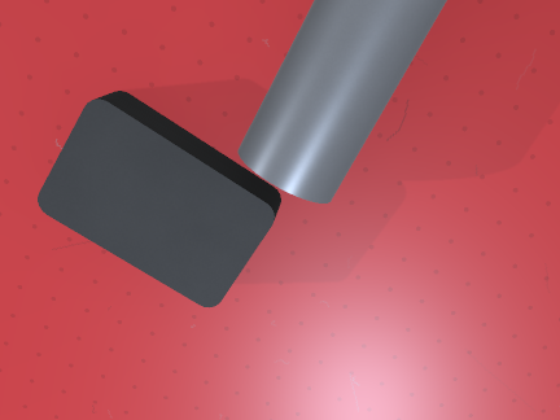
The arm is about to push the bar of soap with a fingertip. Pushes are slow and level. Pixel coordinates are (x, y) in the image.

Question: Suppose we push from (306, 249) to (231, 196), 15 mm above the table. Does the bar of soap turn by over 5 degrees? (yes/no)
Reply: yes
